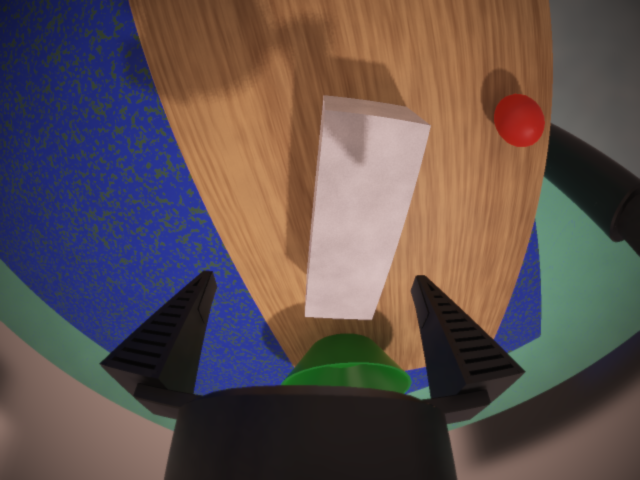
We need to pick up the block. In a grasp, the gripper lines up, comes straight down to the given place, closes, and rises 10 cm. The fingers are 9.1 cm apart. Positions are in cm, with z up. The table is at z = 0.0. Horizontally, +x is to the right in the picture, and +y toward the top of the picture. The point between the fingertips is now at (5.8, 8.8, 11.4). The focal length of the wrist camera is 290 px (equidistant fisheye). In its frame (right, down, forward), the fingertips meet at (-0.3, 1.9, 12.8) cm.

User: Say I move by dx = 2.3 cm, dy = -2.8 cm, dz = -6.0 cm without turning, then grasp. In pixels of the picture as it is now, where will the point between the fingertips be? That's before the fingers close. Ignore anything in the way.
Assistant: (350, 247)

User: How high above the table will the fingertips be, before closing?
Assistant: 5.4 cm

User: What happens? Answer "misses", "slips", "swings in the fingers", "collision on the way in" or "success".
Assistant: misses

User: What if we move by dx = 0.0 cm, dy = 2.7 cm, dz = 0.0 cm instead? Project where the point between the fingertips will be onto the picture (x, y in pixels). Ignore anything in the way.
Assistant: (313, 233)

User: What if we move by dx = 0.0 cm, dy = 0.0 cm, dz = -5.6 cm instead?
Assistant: (315, 214)

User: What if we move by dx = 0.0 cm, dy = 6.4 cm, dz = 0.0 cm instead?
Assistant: (311, 141)

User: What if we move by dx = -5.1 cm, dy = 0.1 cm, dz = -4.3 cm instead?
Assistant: (227, 225)
